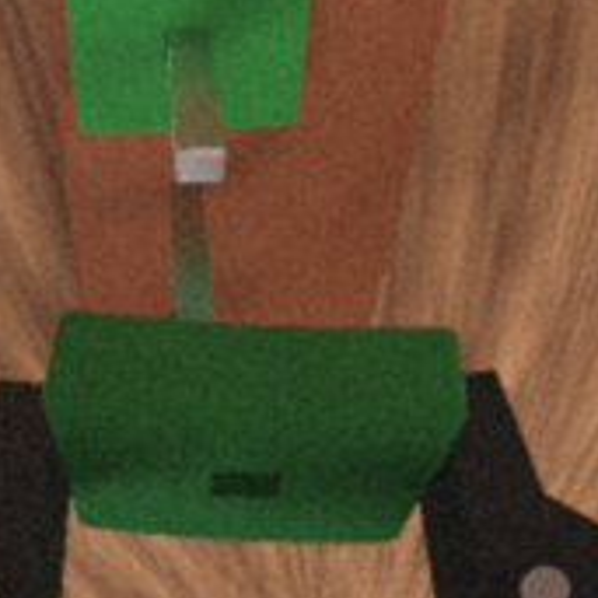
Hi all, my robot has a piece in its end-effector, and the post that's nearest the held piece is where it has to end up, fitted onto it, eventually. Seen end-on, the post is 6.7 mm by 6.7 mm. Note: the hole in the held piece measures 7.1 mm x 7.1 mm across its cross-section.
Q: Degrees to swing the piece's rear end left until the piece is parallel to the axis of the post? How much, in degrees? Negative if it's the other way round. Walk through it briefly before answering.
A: Leading end at (249, 413)
10 mm back along its center line: (245, 493)
If it were straight, that would be at (259, 492)
The difference has a component of 14.4 px left
At about 9.74 px/mm, that's 14.4 / 9.74 = 1.5 mm
Its rear end leans asin(1.5 / 10) = 9° that way, so its leading end points right
Answer: -9
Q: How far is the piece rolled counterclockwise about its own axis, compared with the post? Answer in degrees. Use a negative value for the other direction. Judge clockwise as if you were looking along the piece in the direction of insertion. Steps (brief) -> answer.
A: Across its leading end, its midline runs from (75, 398) to (422, 415)
Matched to the post, that would run from (75, 398) to (422, 415)
So it's rolled about 0°
Answer: 0
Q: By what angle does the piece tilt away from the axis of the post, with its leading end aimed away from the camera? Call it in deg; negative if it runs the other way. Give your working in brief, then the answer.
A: If it were straight, the piece would be seen about 63° from end-on
It's seen about 63° from end-on
Its rear end leans 63 - 63 = 0°
Answer: 0
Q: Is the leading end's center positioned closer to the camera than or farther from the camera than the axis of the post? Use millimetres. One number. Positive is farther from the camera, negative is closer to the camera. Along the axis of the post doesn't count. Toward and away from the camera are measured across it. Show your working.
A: Leading end at (249, 413), post at (200, 169)
Gap along the axis ≈ 37.9 mm
Pushed straight on, it lands at (219, 171)
Its miss has a component of 4.3 px farther from the camera
Scale that way ≈ 4.83 px/mm
Offset = 4.3 / 4.83 = 0.9 mm
Answer: 0.9
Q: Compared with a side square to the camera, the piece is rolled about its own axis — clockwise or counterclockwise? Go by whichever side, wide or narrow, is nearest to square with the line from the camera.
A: Clockwise
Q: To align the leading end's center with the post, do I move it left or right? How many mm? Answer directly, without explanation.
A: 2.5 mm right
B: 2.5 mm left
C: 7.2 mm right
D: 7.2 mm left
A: B
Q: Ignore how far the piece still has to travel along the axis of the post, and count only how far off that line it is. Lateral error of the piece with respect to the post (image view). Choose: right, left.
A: Right
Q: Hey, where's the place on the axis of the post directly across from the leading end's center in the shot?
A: (226, 412)
